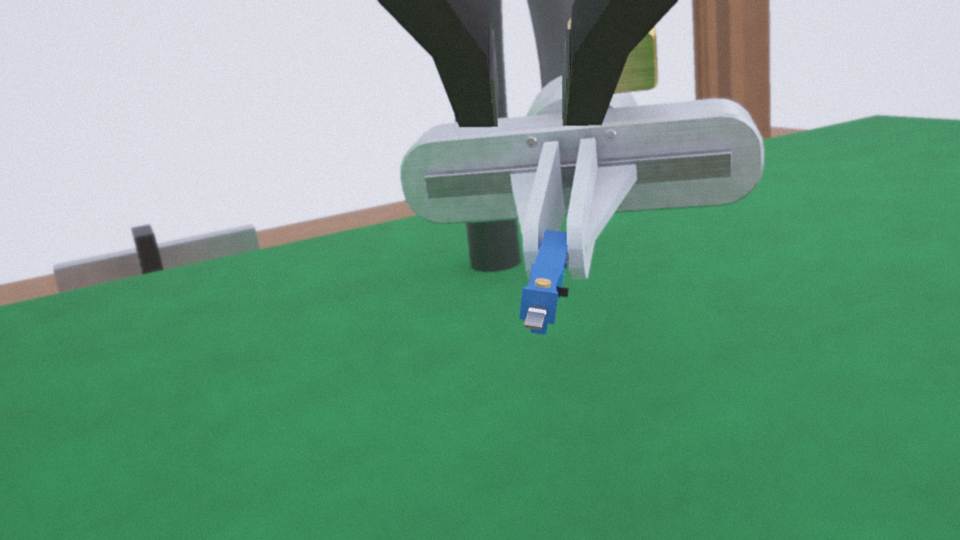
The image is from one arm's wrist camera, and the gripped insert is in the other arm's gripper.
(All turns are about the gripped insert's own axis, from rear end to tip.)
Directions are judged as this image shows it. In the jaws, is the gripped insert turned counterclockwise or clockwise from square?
clockwise
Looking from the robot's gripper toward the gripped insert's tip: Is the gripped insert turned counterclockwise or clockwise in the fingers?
counterclockwise
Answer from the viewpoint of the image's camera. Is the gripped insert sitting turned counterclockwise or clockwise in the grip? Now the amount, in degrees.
clockwise, 12°
